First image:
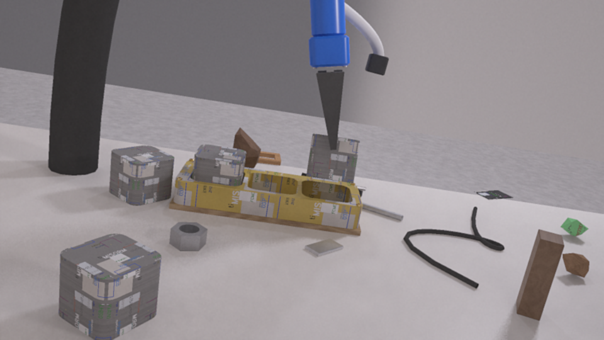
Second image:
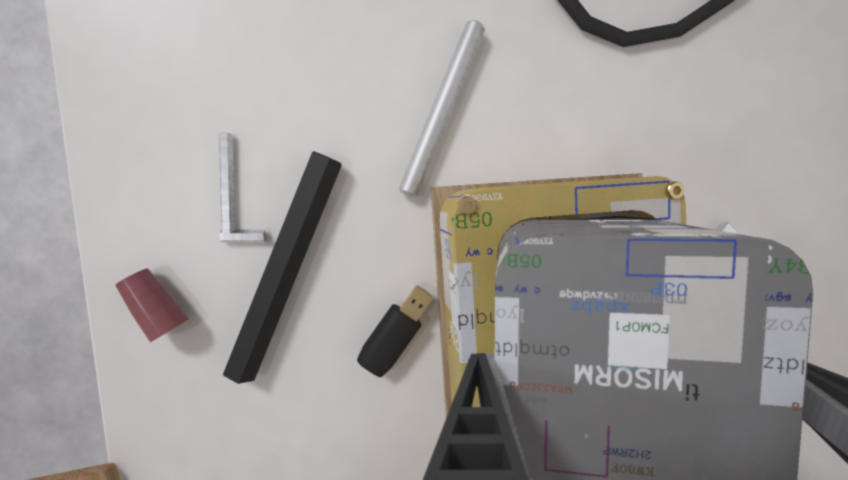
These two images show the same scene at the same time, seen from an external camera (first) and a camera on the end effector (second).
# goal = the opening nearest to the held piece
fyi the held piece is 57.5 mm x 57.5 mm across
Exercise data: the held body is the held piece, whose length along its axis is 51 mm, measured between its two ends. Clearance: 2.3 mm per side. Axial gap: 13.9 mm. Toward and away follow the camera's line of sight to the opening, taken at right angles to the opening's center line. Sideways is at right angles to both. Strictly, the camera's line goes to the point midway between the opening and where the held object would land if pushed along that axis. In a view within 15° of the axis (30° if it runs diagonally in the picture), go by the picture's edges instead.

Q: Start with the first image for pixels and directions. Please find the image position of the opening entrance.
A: (326, 191)

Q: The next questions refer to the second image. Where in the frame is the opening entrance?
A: (585, 301)

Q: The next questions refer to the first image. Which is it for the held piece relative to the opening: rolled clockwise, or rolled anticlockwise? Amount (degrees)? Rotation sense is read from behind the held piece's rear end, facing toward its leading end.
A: 3° clockwise

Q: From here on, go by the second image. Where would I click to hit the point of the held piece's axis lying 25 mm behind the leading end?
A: (608, 335)

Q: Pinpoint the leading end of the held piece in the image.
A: (589, 309)

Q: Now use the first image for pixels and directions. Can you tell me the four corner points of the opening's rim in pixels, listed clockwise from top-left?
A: (301, 179), (349, 186), (353, 203), (301, 196)

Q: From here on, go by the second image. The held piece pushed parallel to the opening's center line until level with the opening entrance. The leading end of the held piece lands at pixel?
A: (570, 299)

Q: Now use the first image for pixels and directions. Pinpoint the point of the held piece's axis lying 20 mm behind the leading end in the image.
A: (331, 163)

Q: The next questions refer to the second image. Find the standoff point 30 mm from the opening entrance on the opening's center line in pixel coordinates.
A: (636, 326)

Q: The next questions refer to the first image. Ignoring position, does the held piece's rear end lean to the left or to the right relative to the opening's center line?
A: Left

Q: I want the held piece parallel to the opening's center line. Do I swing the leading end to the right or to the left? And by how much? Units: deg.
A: 2° left

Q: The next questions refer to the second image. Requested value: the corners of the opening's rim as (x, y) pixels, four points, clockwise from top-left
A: (495, 220), (666, 207), (668, 376), (504, 395)

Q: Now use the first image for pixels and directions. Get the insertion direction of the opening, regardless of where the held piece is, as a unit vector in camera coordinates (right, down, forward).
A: [-0.16, 0.94, 0.30]

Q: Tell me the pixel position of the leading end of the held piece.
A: (329, 179)

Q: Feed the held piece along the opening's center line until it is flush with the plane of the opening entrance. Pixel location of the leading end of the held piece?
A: (327, 189)

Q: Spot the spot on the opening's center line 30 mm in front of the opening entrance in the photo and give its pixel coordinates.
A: (330, 168)

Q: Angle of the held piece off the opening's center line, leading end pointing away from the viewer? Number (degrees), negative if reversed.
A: -17

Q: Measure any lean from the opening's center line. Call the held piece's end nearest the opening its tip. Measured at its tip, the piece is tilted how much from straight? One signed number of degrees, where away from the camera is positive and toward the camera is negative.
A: -17°

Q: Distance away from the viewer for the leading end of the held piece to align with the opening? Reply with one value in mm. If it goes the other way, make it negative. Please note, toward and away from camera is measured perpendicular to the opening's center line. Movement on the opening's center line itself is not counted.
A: -5.7

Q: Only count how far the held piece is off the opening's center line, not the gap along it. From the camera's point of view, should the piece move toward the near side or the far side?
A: Toward the near side.

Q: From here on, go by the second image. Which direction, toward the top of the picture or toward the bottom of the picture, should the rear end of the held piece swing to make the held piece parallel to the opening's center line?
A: Up

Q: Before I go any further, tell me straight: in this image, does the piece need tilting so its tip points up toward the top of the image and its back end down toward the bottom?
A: No

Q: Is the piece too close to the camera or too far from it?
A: Too close

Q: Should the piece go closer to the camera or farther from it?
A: Farther
